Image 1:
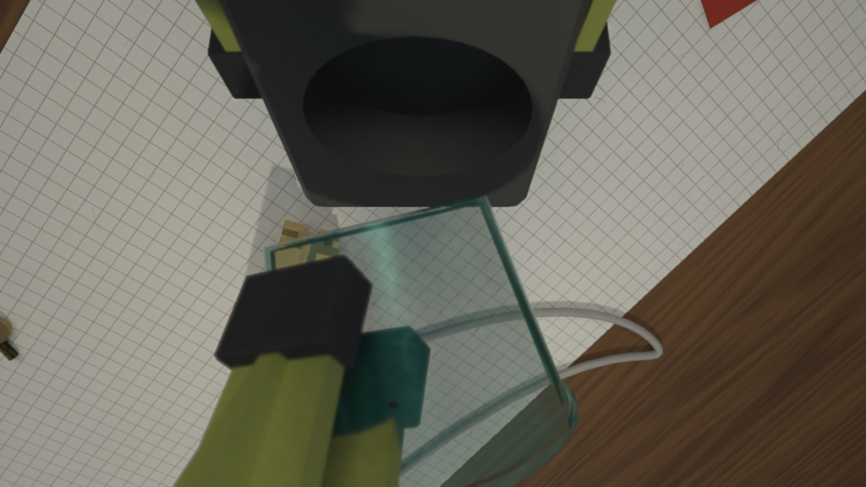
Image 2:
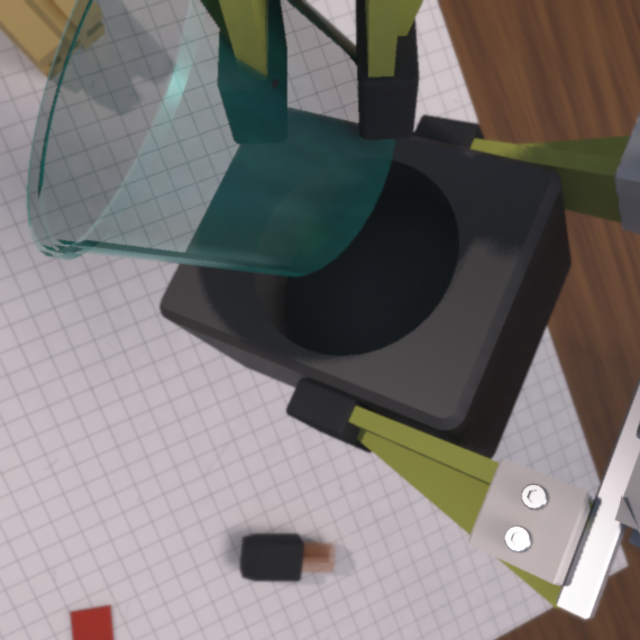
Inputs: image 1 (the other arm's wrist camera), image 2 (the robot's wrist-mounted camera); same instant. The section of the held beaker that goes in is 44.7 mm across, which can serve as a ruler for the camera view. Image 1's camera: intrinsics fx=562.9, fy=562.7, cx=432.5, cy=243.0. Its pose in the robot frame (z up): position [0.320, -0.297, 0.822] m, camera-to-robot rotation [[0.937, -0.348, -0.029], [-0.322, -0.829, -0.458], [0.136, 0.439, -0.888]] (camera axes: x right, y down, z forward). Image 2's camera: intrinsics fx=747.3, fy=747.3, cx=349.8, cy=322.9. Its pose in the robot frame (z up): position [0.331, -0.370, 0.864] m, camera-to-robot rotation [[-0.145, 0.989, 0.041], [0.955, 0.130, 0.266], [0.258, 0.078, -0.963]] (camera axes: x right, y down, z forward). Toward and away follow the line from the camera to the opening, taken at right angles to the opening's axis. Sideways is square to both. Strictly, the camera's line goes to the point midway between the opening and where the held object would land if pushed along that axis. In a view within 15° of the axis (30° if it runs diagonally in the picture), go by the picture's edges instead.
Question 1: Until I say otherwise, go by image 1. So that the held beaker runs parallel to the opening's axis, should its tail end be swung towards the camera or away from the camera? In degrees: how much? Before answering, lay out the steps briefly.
If it were straight, the held beaker would be seen about 65° from end-on
It's seen about 91° from end-on
Its tail end leans 91 - 65 = 26° away from the camera, so its leading end points towards the camera
Final answer: Towards, 26°
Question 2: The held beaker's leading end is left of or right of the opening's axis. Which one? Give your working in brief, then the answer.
Leading end at (376, 220), opening at (418, 119)
Gap along the axis ≈ 21.3 mm
Pushed straight in, it lands at (380, 130)
Its miss has a component of 37.1 px left
Scale that way ≈ 4.76 px/mm
Offset = 37.1 / 4.76 = 7.8 mm
Final answer: Left
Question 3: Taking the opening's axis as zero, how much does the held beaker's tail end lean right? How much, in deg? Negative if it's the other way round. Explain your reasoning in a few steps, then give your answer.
Leading end at (376, 220)
30 mm back along its center line: (411, 364)
If it were straight, that would be at (370, 373)
The difference has a component of 40.7 px right
At about 5.26 px/mm, that's 40.7 / 5.26 = 7.7 mm
Its tail end leans asin(7.7 / 30) = 15° that way, so its leading end points left
Final answer: 15
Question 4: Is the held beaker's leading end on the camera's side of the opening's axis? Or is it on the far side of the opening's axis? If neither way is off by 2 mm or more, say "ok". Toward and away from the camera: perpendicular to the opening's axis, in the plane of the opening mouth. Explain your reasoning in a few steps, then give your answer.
Image 1: leading end at (376, 220), opening at (418, 119)
Image 2: leading end at (316, 166), opening at (352, 252)
Let g be the gap along the axis, d the offset away from image 1's camera, and s the offset to the right in image 1
s ≈ -7.8 mm
In image 1 it looks 19.9 mm out along the axis: 0.81 g + 0.58 d + 0.02 s = 19.9
In image 2 it looks 4.8 mm across the axis (right is positive): -0.45 d - 0.89 s = 4.8
Solving: g = 21.4 mm, d = 4.8 mm
Final answer: Far side
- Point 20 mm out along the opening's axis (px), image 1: (417, 205)
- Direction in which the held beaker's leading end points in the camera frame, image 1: [-0.23, -0.97, -0.08]
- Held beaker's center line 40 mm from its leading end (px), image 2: (125, 82)
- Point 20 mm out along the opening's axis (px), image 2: (320, 210)
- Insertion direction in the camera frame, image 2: [0.32, 0.32, 0.89]
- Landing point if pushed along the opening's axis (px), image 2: (351, 215)
